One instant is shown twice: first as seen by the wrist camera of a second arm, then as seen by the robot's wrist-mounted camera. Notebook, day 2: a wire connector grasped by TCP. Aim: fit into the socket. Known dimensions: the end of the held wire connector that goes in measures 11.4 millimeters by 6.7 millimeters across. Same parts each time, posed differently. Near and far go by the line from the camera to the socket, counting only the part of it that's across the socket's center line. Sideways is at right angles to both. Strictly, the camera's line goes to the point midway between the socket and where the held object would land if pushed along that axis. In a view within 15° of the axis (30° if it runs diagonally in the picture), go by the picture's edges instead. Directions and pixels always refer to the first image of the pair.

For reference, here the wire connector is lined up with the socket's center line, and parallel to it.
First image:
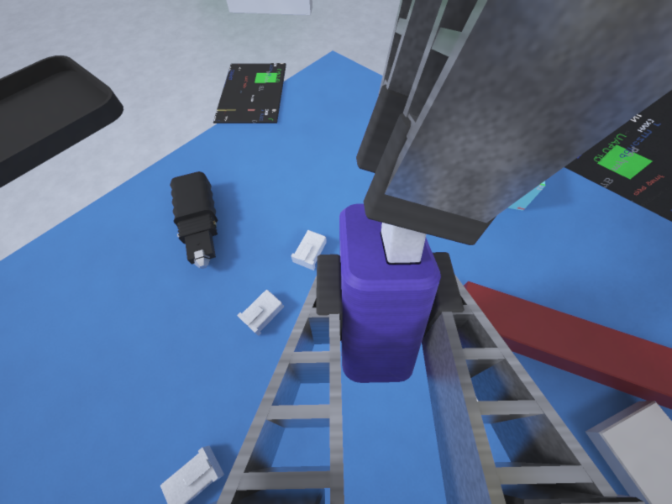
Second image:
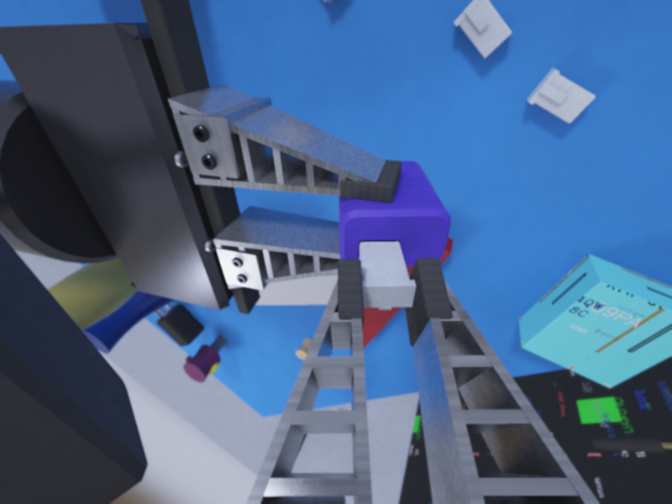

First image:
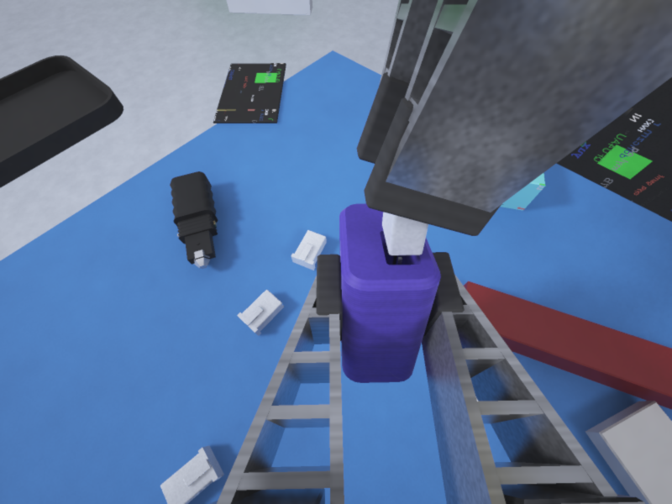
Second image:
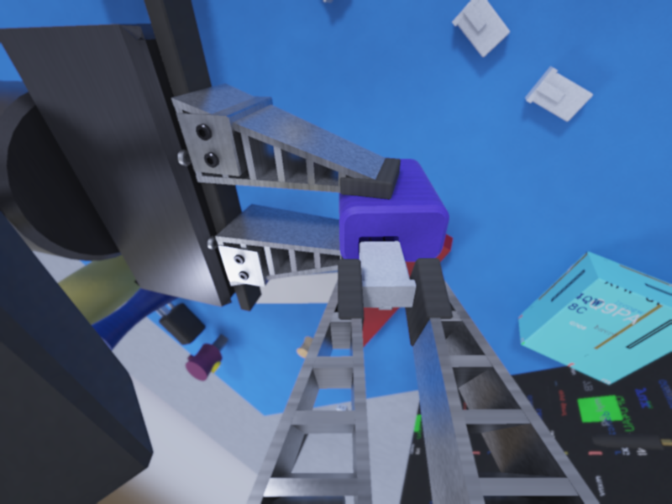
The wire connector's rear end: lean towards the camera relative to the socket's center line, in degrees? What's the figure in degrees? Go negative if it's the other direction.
0
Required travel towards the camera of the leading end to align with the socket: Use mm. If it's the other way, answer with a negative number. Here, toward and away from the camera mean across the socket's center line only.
0.0
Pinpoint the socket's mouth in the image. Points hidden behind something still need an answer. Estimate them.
x=399, y=246
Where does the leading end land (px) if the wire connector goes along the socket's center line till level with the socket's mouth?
x=399, y=246

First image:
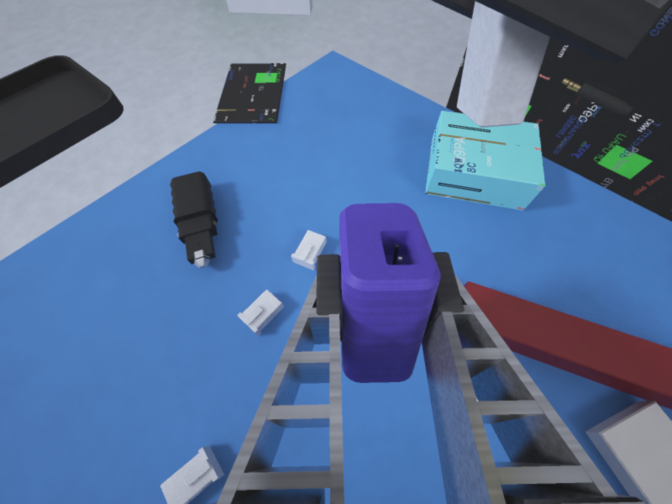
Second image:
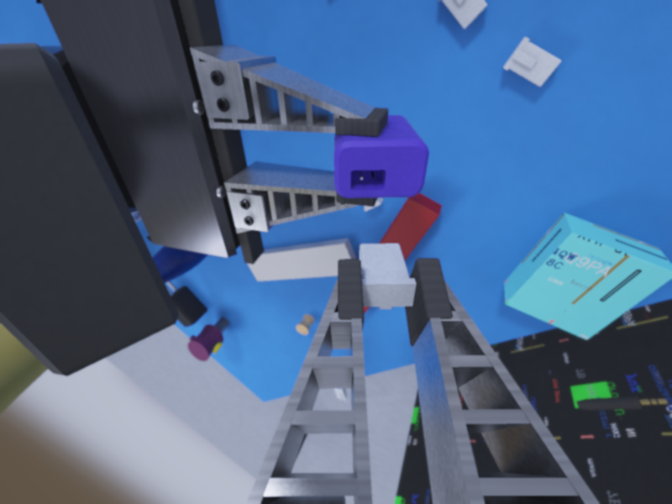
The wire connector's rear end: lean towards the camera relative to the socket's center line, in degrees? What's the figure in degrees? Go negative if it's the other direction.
1
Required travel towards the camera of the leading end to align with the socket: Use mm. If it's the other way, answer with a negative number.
5.6
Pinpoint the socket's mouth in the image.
x=399, y=246
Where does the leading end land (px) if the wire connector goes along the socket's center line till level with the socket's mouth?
x=450, y=241
